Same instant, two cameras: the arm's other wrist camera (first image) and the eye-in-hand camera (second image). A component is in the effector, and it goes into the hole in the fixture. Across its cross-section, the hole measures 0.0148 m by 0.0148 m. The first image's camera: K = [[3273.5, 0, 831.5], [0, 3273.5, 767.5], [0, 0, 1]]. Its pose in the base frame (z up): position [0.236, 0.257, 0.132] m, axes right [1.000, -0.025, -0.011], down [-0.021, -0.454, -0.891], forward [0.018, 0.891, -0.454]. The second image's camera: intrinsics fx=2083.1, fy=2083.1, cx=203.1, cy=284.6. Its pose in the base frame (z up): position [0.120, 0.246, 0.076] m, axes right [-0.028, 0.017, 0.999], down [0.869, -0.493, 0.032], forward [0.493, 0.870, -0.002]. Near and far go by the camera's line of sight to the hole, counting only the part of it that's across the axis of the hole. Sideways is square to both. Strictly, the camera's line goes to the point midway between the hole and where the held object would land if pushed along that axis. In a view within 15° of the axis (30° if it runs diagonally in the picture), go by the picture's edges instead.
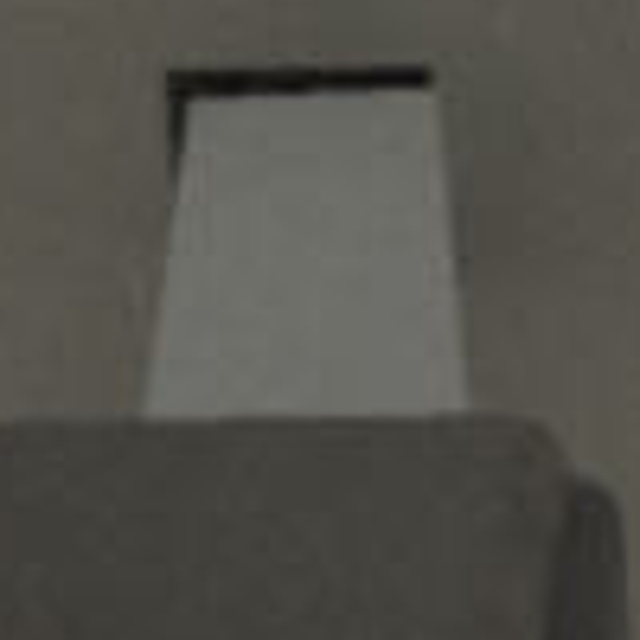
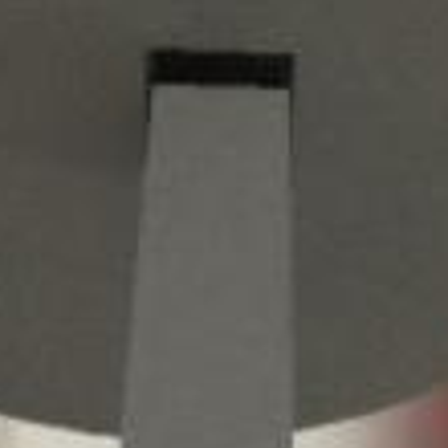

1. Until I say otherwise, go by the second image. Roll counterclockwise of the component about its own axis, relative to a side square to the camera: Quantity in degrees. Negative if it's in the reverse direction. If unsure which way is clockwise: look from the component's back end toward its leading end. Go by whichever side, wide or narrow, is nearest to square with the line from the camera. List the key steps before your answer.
Across its leading end, its midline runs from [152, 143] to [285, 147]
Square to the camera, that would run from [152, 142] to [285, 147]
So it's rolled about 0°
So: 0

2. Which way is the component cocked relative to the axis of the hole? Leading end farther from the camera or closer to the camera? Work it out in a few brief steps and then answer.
Leading end at [219, 145]
30 mm back along its center line: [212, 323]
If it were straight, that would be at [215, 292]
The difference has a component of 31.2 px farther from the camera
At about 9.75 px/mm, that's 31.2 / 9.75 = 3.2 mm
Its back end leans asin(3.2 / 30) = 6° that way, so its leading end points closer to the camera
So: closer

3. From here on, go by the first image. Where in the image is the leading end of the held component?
[324, 212]

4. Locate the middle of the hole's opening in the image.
[308, 200]

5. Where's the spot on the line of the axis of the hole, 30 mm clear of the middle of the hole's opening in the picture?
[236, 384]

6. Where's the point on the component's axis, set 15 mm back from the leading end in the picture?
[323, 299]

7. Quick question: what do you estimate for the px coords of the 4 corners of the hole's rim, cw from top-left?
[163, 73], [430, 69], [447, 322], [190, 327]

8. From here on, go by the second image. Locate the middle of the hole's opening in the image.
[217, 119]

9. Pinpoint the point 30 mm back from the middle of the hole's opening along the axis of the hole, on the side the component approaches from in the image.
[213, 262]

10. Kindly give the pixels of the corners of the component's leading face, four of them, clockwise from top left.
[153, 85], [288, 89], [282, 202], [152, 198]

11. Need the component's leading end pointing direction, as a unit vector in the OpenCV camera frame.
[0.03, -0.58, 0.81]

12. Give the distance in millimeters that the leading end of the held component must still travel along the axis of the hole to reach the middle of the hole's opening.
3.2 mm

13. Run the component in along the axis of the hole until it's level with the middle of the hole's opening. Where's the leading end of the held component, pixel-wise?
[219, 131]

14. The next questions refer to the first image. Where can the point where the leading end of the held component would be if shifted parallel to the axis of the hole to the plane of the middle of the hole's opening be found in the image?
[331, 195]

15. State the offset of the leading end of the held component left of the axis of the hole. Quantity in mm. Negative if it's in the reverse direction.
-1.1
